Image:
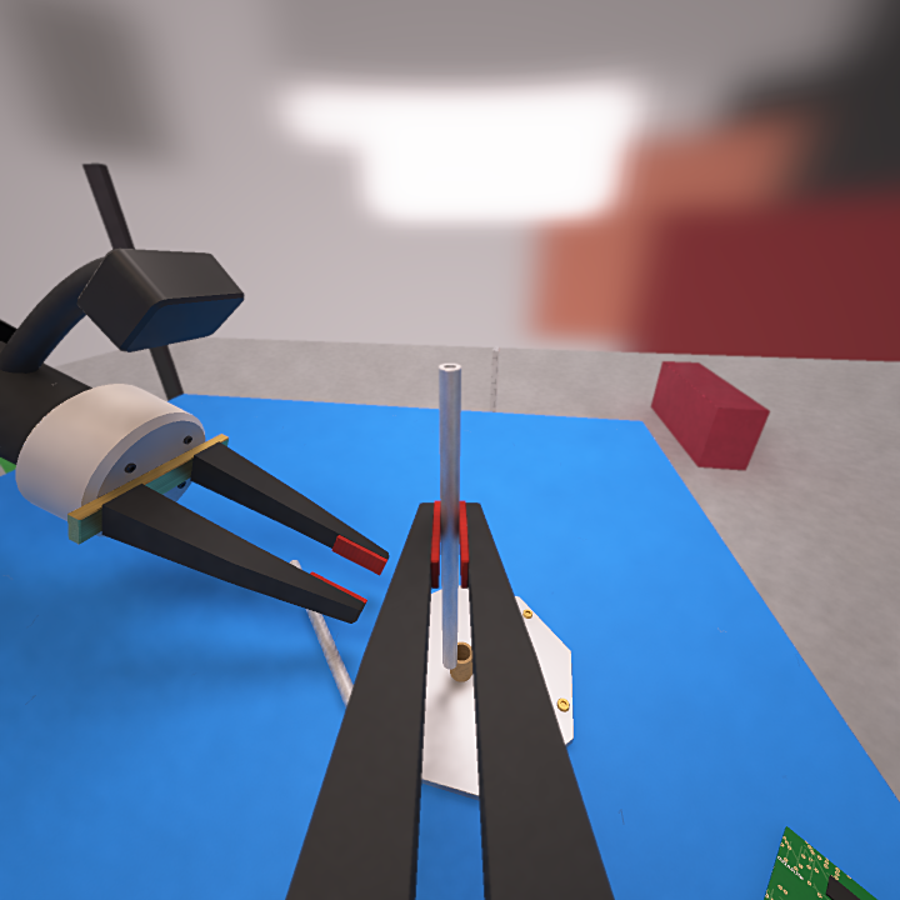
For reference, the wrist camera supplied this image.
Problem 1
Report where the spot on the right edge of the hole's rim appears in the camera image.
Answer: (470, 652)
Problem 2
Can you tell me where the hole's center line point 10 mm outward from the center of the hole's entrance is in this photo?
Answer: (461, 638)
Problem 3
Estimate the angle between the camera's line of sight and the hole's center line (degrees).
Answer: 35 degrees
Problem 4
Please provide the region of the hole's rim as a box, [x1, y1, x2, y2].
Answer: [452, 644, 470, 660]
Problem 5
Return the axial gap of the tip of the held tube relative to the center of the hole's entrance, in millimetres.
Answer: 2 mm
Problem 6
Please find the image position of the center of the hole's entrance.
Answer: (461, 652)
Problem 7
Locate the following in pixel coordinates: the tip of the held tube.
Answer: (450, 662)
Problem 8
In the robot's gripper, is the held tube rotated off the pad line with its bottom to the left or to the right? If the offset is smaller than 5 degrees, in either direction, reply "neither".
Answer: neither
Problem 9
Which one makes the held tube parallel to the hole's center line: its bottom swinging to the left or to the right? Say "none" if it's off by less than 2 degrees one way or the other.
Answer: none
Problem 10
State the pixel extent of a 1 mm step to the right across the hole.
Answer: 2.1
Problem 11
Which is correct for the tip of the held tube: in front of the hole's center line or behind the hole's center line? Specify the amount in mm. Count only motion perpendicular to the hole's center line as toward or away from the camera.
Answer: in front, 7 mm
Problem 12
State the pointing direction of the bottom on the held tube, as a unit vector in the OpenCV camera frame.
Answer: [0.00, 0.88, 0.47]
